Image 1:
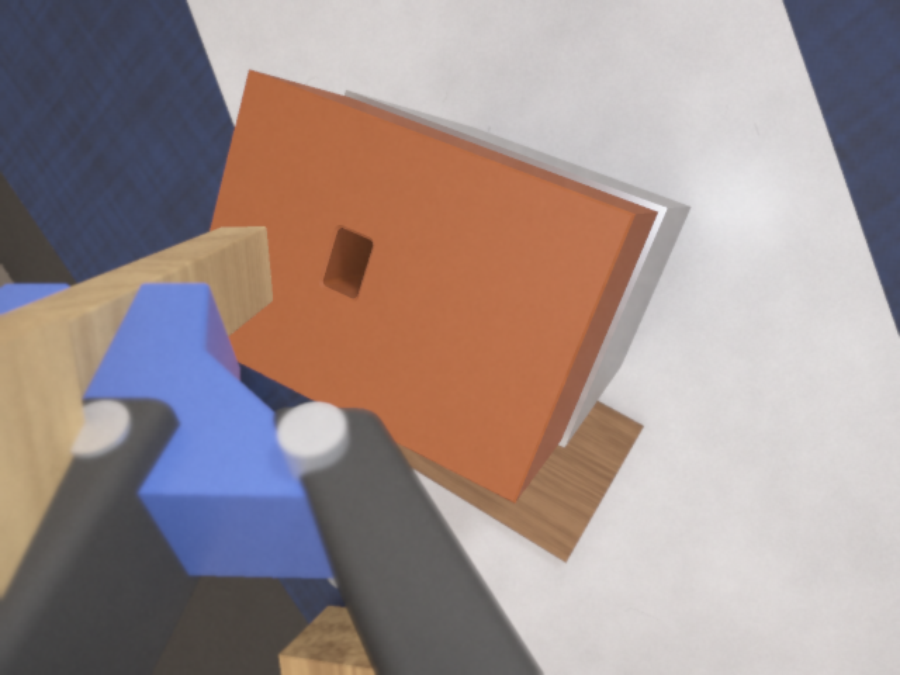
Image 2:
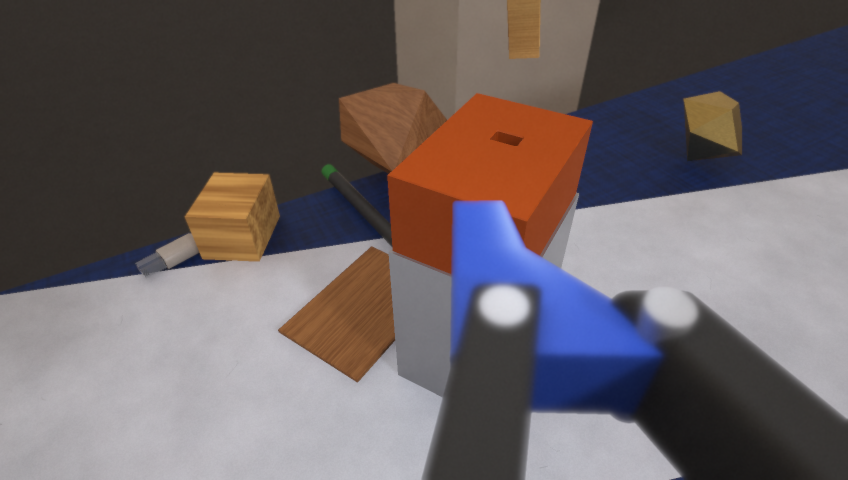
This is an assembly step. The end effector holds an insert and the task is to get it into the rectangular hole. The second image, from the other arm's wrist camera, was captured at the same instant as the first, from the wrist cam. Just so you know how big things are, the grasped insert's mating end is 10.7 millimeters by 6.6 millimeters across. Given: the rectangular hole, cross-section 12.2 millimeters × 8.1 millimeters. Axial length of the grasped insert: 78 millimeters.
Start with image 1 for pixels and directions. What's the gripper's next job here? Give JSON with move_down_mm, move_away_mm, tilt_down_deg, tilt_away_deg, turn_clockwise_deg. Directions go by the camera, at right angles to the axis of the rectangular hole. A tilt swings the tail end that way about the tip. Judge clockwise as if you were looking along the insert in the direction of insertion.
{"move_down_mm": 2.0, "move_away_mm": 6.3, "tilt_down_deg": -9, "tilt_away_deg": 16, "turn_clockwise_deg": 20}
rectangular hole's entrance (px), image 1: (346, 263)
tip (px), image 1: (247, 264)
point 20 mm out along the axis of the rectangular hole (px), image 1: (288, 272)
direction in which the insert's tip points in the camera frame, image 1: [0.07, -0.29, 0.95]
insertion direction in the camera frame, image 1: [0.36, -0.17, 0.92]
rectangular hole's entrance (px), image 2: (506, 137)
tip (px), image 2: (524, 52)
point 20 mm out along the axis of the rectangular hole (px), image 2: (511, 93)
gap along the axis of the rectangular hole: 39 mm
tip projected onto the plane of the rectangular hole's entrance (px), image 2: (512, 145)
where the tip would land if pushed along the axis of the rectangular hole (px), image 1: (373, 249)
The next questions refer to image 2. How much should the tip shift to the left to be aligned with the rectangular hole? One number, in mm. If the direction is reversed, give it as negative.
3
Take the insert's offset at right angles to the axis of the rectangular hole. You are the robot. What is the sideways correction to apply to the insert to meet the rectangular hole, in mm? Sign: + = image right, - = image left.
-3 mm
